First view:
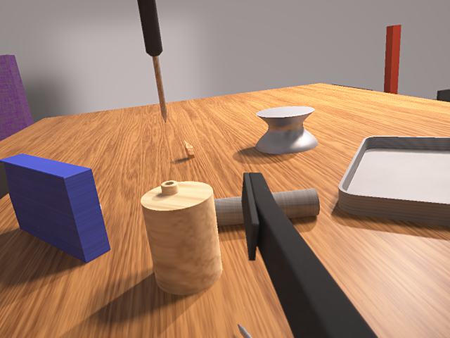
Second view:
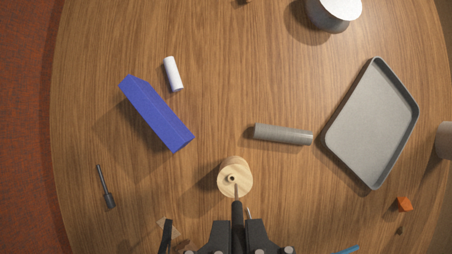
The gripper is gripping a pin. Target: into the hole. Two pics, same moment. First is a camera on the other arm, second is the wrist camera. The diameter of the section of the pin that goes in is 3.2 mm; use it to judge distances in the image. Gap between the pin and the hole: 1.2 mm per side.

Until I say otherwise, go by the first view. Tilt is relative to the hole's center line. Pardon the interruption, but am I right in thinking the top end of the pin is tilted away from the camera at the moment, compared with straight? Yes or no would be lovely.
No
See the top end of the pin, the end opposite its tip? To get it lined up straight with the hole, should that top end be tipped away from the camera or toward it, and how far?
Away from the camera, 9 degrees.
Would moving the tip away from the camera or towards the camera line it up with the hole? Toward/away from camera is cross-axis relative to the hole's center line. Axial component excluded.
towards
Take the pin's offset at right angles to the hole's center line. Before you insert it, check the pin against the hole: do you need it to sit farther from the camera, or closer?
Closer
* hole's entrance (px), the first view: x=169, y=183
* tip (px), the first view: x=165, y=122
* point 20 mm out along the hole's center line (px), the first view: x=163, y=149
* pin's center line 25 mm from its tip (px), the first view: x=158, y=76
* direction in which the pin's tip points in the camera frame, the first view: [0.07, 0.88, 0.46]
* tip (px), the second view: x=235, y=183
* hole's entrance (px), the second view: x=231, y=178
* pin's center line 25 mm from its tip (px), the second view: x=236, y=196
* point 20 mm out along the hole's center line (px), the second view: x=232, y=184
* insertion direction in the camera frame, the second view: [0.02, -0.04, 1.00]
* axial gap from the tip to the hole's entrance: 33.6 mm
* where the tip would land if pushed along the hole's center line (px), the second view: x=235, y=173
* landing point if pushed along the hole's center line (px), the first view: x=174, y=179
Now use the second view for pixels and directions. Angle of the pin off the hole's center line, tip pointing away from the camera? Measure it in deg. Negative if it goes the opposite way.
-9
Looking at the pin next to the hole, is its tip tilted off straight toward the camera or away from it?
Its tip is tilted off toward the camera.
